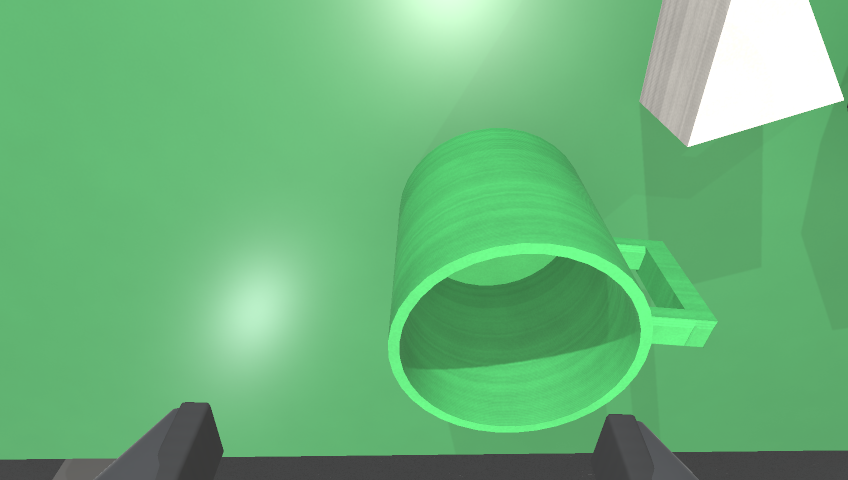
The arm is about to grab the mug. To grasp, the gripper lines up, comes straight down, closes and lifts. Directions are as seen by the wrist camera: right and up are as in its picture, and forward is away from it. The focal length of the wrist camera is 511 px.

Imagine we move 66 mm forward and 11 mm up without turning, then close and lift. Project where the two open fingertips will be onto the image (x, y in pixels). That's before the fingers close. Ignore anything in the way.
[297, 320] and [528, 327]

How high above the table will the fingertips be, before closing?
69 mm

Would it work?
Yes
